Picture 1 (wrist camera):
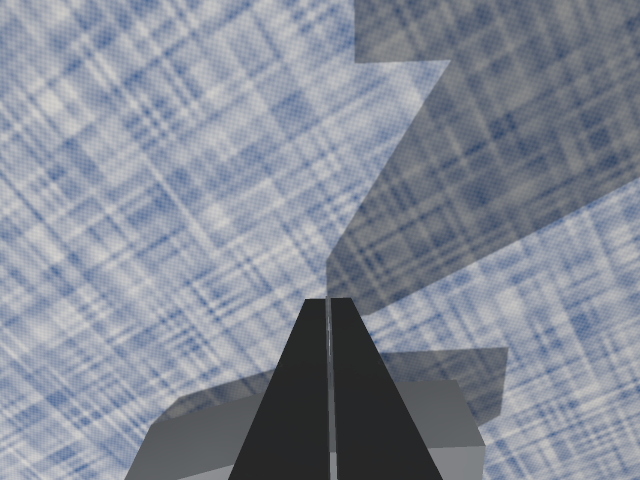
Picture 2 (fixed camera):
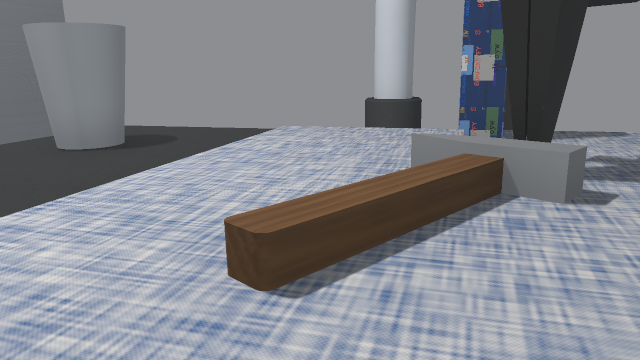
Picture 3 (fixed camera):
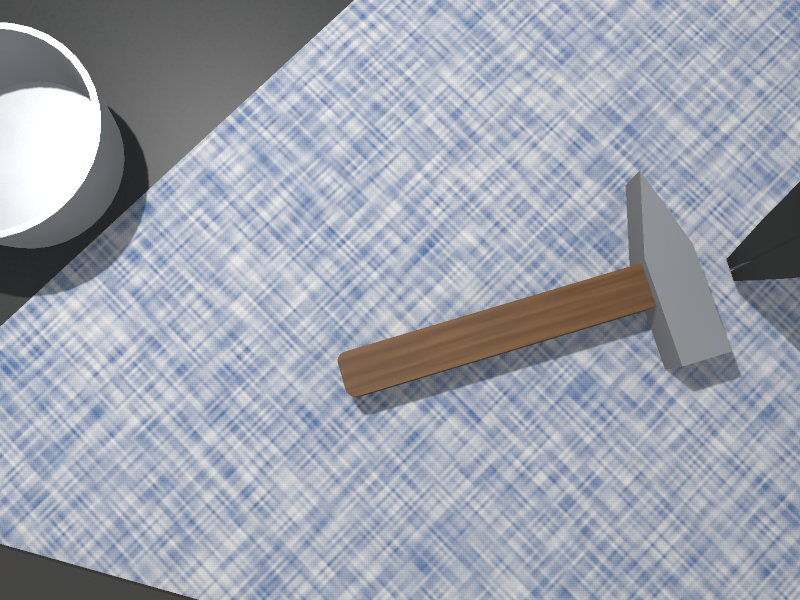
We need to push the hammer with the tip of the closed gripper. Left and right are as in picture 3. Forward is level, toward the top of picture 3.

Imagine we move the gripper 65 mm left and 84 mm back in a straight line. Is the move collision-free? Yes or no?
No
